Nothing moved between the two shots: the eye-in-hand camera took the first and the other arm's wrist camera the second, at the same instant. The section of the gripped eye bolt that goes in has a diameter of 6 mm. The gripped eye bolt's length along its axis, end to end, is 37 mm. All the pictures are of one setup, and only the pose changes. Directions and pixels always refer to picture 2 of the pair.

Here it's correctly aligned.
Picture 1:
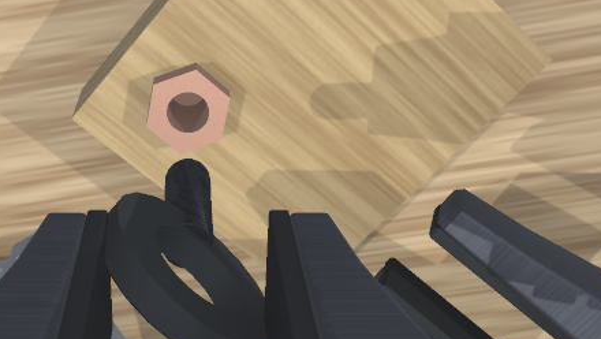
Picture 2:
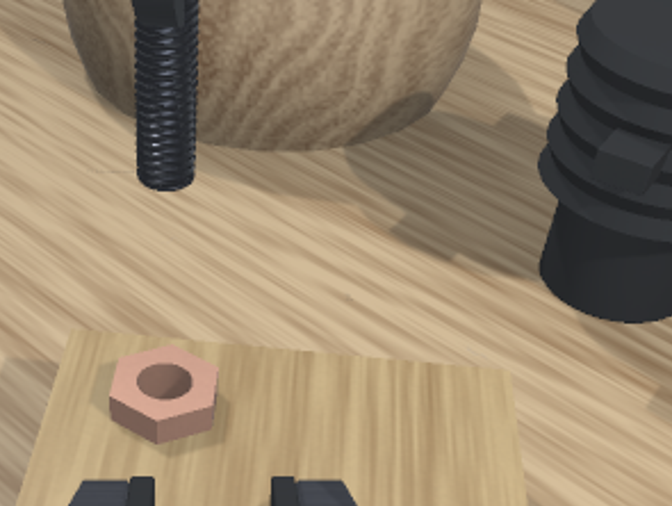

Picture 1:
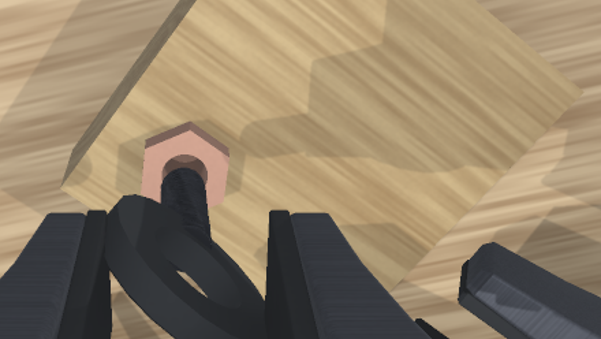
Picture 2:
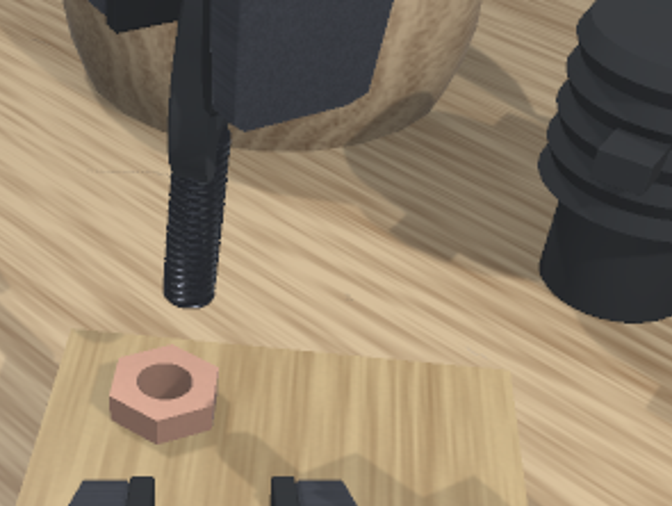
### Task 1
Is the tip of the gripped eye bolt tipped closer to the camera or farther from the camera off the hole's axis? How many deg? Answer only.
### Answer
0°
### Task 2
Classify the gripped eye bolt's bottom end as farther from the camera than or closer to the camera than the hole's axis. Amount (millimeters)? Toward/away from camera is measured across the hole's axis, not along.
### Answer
1.6 mm farther
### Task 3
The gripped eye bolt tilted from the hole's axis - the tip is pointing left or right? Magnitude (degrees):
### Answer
3° left
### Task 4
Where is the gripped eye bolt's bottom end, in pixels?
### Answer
(188, 294)
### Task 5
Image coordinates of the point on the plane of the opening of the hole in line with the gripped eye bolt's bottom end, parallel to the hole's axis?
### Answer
(186, 372)

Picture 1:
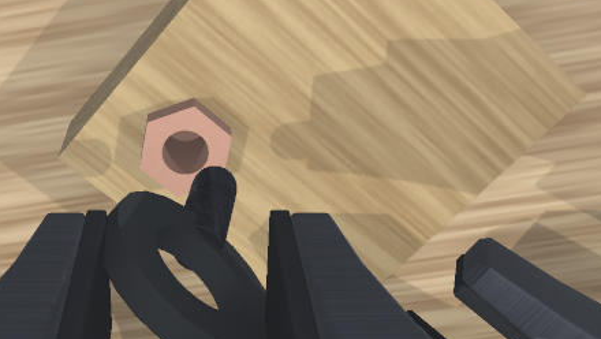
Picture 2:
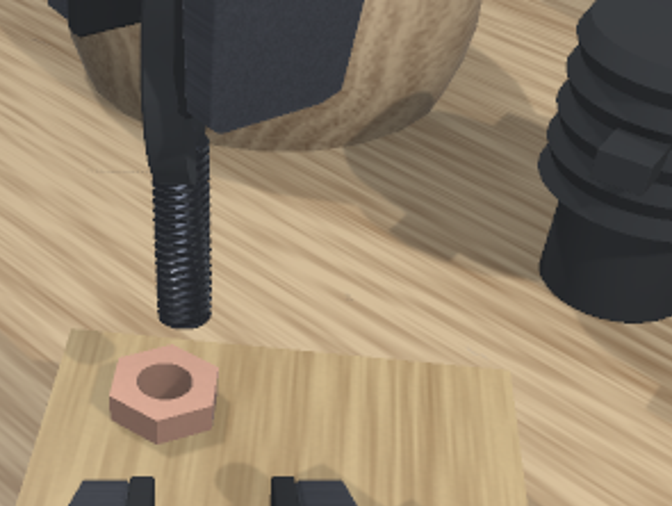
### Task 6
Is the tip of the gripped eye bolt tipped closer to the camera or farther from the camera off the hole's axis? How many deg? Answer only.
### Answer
7° closer
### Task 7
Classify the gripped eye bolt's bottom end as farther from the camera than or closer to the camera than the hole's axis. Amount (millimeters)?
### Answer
3.3 mm closer
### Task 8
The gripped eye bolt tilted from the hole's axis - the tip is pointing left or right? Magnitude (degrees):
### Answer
2° right
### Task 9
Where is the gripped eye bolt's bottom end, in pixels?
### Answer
(184, 316)
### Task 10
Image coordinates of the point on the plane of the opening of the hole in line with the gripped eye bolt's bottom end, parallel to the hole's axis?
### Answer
(182, 400)

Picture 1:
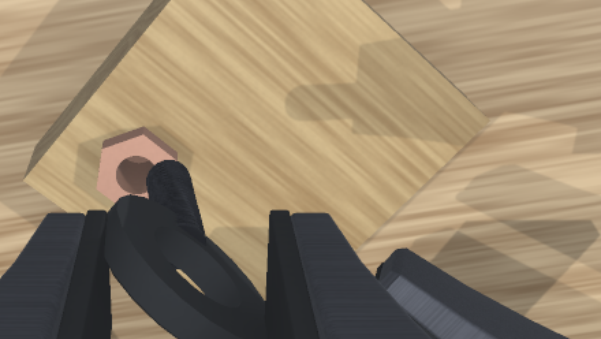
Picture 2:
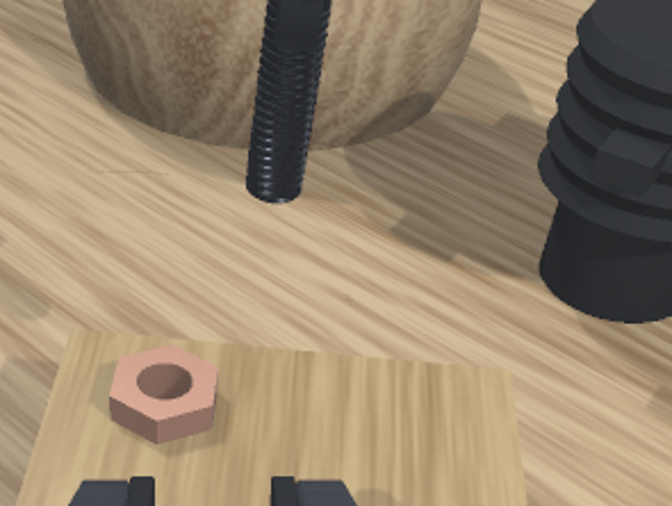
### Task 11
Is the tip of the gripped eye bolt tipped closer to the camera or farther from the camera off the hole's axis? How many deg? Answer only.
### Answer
3° farther
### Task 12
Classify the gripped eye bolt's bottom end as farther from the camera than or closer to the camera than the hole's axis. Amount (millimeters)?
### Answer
1.6 mm farther
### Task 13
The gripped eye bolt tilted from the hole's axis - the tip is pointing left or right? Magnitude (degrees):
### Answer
2° left
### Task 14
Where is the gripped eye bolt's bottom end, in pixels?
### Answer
(273, 188)
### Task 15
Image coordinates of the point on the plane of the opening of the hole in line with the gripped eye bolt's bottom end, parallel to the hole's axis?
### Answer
(256, 376)

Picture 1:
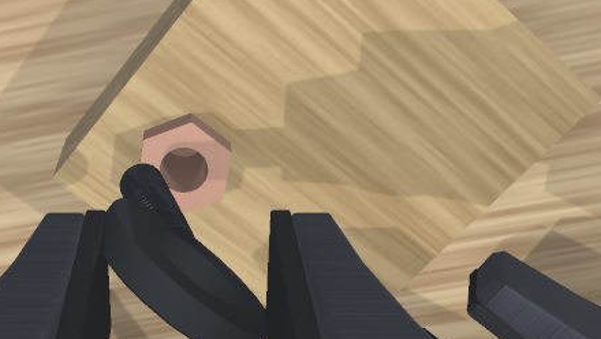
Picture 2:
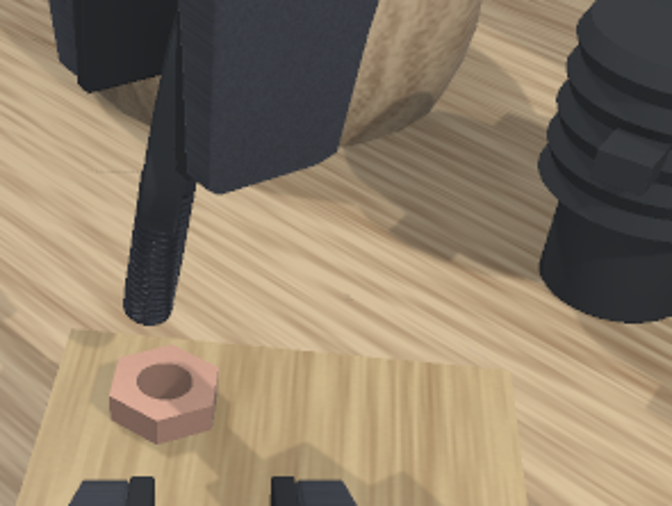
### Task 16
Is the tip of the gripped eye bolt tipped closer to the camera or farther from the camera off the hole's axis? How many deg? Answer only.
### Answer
10° farther
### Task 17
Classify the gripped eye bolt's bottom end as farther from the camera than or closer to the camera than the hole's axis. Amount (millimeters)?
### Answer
5.2 mm farther
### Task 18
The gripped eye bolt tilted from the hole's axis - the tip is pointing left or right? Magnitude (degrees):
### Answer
7° left
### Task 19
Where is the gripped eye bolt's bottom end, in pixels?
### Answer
(147, 308)
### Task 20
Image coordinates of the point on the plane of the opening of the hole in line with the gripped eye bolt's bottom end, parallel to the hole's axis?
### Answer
(147, 353)
